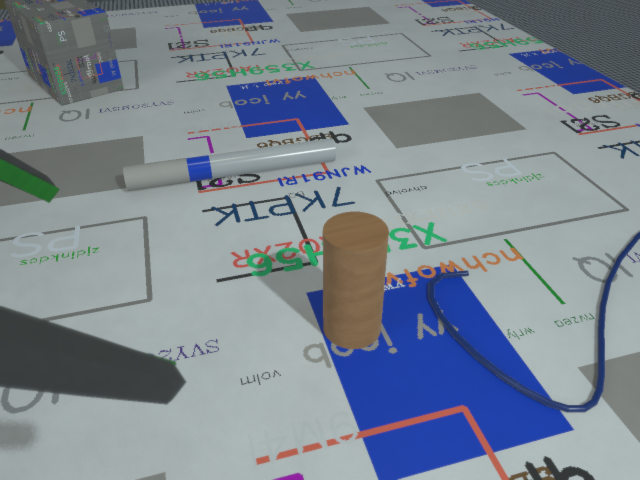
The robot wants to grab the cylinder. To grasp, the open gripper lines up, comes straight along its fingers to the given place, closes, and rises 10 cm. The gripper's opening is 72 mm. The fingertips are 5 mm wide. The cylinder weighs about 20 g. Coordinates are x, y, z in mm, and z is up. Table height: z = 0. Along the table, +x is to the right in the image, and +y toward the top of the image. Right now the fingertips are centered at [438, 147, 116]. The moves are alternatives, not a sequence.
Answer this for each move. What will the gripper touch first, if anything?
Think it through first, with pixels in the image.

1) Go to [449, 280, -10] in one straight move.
Path of the gripper's tip: [100, 267] to [252, 287]
Height above the table: 116 mm to -10 mm
After 167 mm, a finger hits the table at [282, 330].
Answer: The table

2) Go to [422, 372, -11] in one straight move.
Path of the gripper's tip: [100, 267] to [225, 195]
Height above the table: 116 mm to -11 mm
After 216 mm, a finger hits the marker at [183, 172].
Answer: The marker
